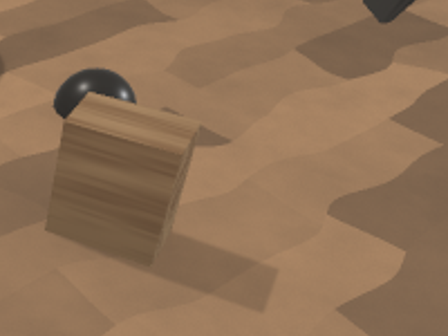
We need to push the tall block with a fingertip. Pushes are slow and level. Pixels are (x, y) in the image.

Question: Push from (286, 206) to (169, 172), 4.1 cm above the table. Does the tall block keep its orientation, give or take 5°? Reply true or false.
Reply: true
